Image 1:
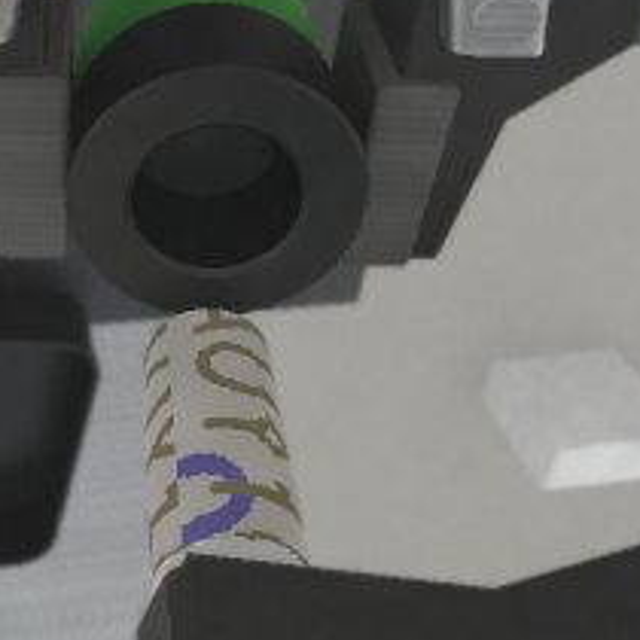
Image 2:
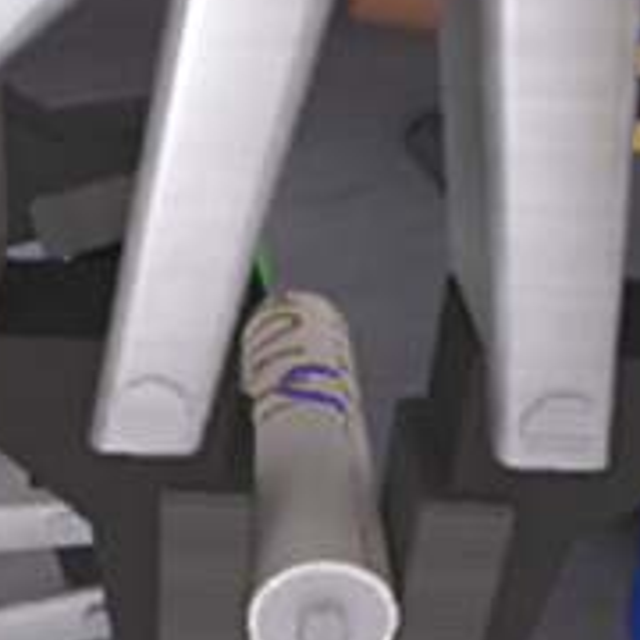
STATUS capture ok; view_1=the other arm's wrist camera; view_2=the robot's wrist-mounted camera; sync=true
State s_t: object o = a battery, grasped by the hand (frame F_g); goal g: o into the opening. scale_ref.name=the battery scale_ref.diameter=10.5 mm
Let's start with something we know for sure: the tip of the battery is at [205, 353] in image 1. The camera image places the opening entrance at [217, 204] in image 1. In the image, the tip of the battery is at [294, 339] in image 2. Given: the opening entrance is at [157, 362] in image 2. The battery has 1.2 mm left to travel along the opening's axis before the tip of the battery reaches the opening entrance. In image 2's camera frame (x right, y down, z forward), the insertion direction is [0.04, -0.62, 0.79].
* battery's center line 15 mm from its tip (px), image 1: [221, 501]
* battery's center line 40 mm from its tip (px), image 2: [319, 588]
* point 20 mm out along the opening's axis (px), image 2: [146, 467]
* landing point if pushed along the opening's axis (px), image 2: [294, 334]
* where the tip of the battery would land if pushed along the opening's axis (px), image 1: [204, 344]
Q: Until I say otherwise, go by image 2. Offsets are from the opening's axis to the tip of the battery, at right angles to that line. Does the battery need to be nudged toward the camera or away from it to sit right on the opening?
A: Away from it
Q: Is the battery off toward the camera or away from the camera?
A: toward the camera
